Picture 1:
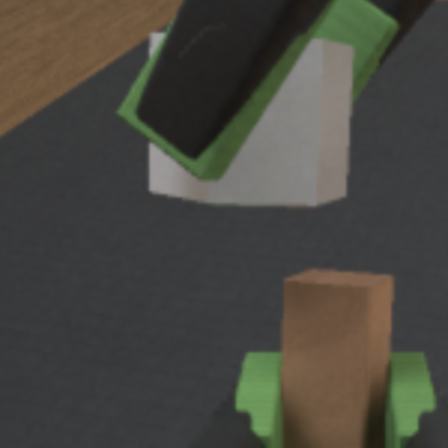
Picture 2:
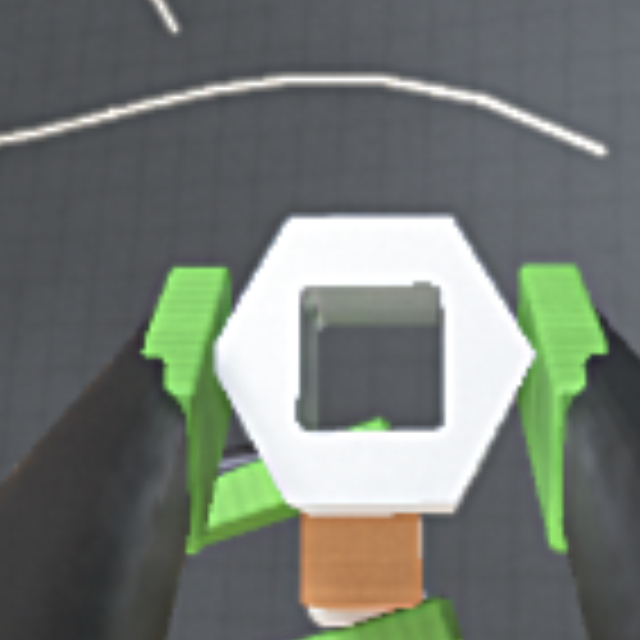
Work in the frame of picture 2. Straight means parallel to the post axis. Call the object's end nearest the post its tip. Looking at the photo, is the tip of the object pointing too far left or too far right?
It's pointing too far right.
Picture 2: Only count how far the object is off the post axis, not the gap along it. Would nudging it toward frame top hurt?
Yes
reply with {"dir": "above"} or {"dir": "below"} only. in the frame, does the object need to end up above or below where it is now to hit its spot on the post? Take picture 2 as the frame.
{"dir": "below"}
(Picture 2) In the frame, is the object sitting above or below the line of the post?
Above
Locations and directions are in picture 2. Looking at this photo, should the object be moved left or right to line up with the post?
It should be moved left.
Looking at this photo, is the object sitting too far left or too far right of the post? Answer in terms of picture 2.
It's sitting too far right.
